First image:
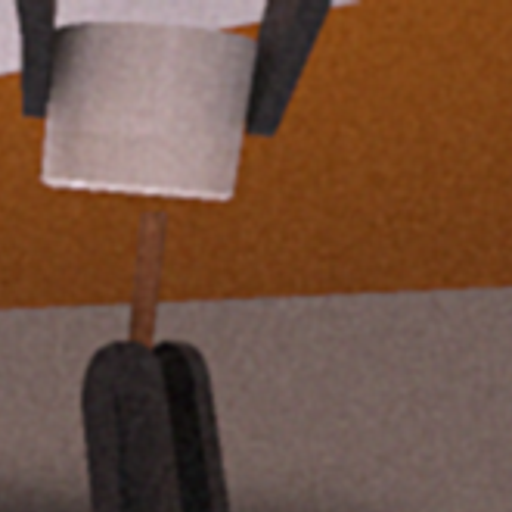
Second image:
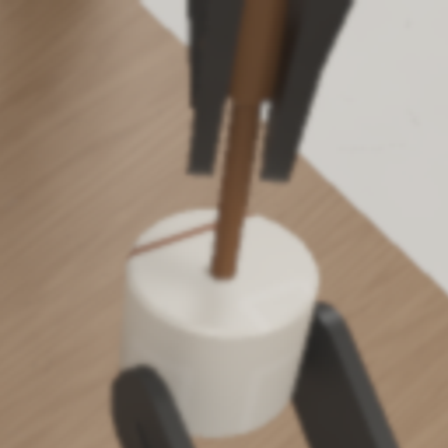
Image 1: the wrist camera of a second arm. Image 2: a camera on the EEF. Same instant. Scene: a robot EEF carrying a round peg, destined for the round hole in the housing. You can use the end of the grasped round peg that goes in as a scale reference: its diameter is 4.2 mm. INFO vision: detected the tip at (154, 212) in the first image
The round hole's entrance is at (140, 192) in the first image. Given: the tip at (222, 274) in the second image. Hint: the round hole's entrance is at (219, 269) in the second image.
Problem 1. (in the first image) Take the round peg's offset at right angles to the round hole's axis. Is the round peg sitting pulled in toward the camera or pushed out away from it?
Pulled in toward the camera, 3.7 mm.
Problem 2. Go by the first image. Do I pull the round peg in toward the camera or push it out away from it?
Push it out away from the camera, 3.7 mm.
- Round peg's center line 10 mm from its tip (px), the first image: (146, 283)
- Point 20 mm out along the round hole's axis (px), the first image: (123, 329)
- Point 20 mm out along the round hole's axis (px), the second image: (241, 138)
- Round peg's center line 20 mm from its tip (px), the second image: (241, 141)
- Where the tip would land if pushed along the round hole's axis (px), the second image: (220, 289)
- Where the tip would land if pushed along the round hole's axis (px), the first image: (156, 193)
